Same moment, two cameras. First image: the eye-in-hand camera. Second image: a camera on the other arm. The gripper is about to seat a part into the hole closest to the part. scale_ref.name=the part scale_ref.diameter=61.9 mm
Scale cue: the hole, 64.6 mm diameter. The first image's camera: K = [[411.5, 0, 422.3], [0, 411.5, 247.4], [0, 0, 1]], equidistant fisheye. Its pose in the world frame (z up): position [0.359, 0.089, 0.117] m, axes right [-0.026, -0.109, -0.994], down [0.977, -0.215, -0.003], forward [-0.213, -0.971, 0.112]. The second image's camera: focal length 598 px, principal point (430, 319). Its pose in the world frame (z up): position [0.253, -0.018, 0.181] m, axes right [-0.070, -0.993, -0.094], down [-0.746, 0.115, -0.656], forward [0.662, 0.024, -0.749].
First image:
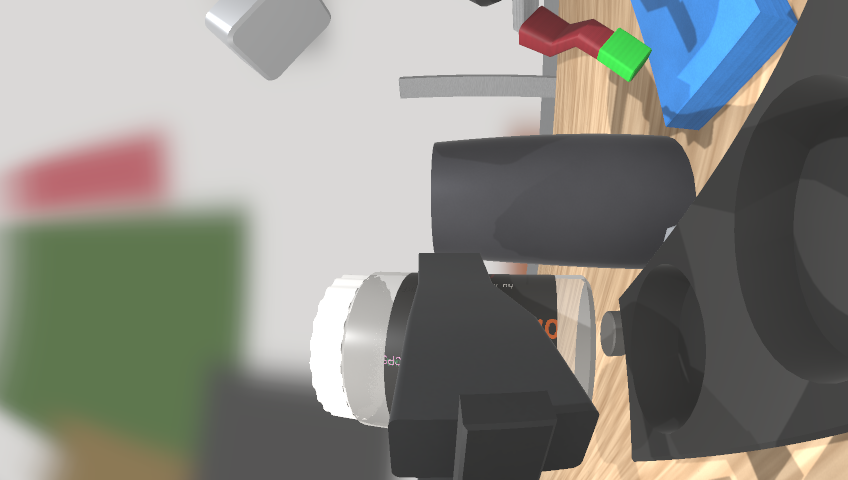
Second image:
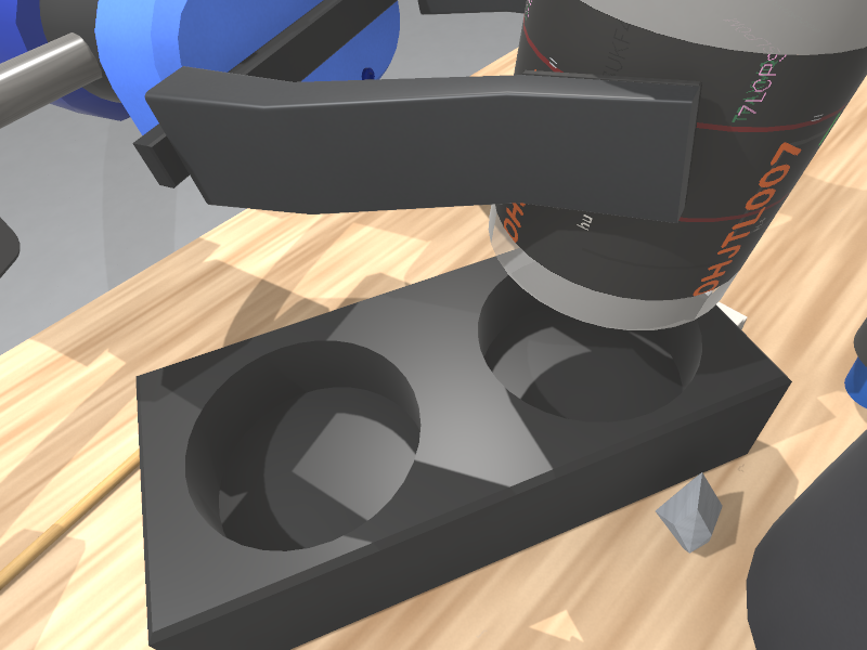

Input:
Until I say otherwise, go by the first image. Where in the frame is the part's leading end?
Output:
(583, 359)
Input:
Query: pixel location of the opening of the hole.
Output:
(662, 349)
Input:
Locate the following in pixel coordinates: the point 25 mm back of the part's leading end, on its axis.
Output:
(516, 357)
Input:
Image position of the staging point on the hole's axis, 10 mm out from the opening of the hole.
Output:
(639, 350)
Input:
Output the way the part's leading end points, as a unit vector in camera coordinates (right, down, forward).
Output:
[0.96, 0.01, -0.26]
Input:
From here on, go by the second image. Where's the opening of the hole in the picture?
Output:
(586, 328)
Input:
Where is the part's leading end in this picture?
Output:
(605, 242)
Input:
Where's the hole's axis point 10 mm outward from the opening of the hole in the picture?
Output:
(589, 305)
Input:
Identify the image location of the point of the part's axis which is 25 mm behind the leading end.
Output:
(636, 161)
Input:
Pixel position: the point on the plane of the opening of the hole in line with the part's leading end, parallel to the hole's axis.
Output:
(592, 321)
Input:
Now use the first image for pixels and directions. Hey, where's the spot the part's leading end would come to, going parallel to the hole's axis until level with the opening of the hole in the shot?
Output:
(659, 354)
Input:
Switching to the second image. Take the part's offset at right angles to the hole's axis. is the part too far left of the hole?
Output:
no
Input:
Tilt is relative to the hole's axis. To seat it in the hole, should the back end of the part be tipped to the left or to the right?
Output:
left
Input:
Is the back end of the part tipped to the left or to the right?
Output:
right
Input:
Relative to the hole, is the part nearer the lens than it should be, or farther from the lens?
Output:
Farther
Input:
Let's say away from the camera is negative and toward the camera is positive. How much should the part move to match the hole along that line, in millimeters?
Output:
+3 mm
